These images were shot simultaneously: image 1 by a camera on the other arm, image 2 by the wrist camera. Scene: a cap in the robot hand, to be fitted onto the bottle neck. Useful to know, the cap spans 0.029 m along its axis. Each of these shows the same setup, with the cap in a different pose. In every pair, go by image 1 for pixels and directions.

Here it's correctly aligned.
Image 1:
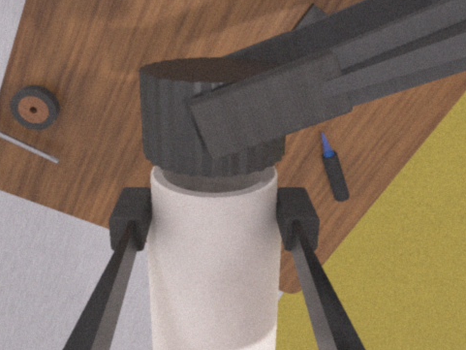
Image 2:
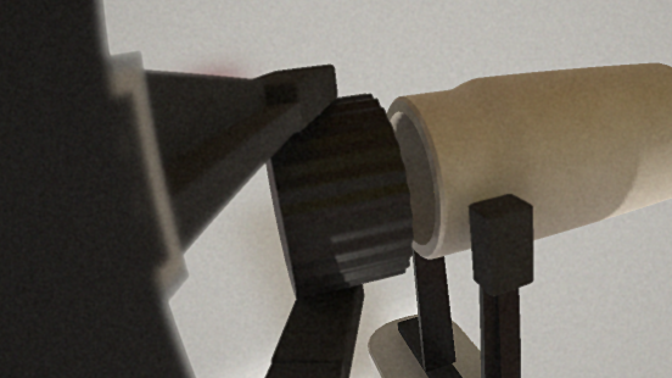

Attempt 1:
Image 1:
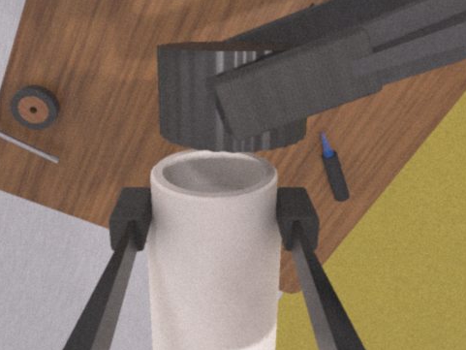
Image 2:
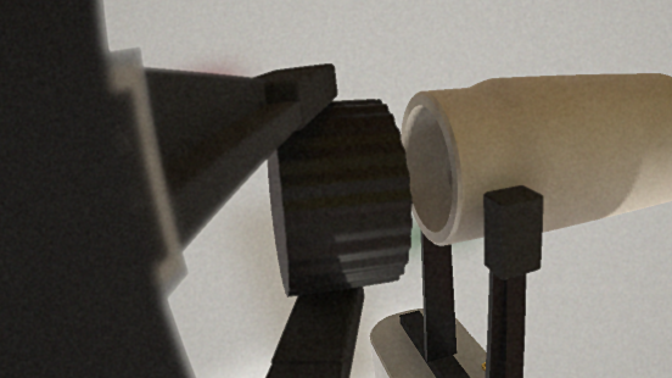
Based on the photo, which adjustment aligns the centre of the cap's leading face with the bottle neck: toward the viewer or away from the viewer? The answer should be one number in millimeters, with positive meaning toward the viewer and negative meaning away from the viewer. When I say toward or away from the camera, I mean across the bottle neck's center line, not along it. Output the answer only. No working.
-2.2
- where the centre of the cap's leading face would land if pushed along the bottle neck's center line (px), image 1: [231, 171]
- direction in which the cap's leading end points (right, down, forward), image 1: [0.00, 0.97, 0.25]

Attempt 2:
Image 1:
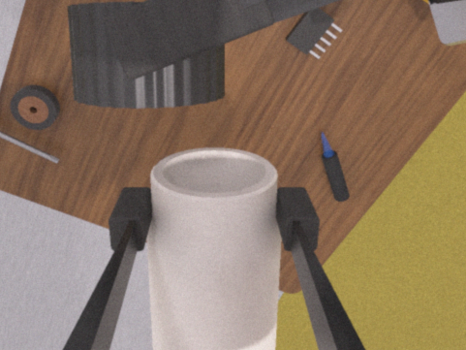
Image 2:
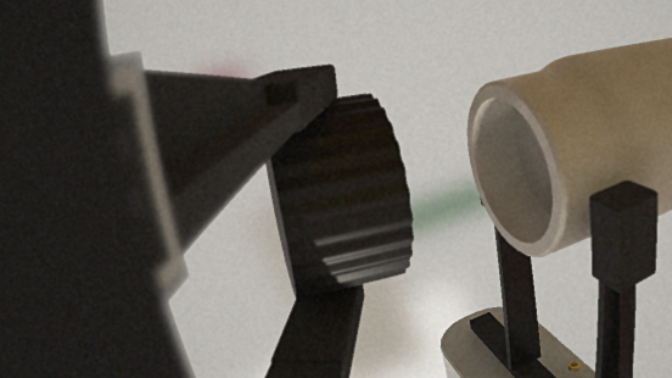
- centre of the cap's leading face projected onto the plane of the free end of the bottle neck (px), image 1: [154, 170]
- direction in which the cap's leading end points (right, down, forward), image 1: [0.00, 0.98, 0.20]

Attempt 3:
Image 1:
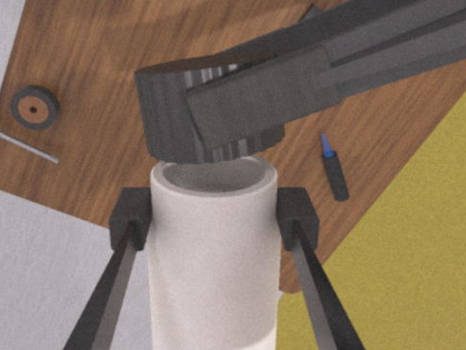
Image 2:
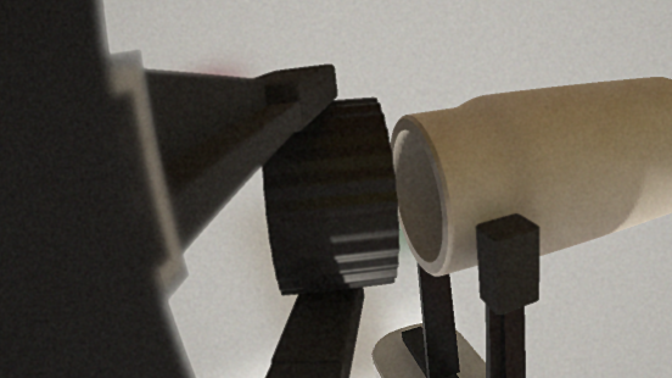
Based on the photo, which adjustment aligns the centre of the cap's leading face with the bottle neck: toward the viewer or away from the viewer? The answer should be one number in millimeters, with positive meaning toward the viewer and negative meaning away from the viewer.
4.2
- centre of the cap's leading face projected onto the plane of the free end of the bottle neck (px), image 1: [216, 164]
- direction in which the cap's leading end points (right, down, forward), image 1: [0.13, 0.96, 0.23]

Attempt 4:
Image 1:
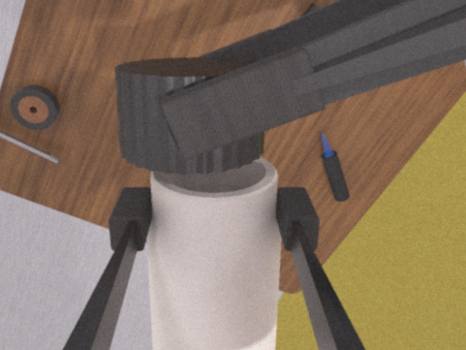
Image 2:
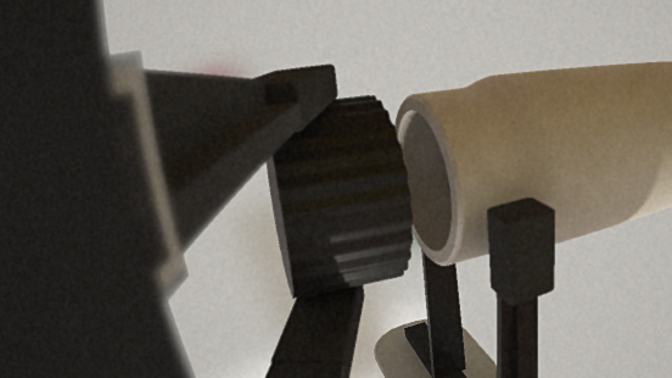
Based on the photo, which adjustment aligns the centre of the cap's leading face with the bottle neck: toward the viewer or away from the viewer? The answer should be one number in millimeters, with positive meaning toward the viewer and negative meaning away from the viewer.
-1.6
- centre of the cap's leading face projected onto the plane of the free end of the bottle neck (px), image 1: [193, 171]
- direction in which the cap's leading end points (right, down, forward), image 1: [0.00, 0.97, 0.26]
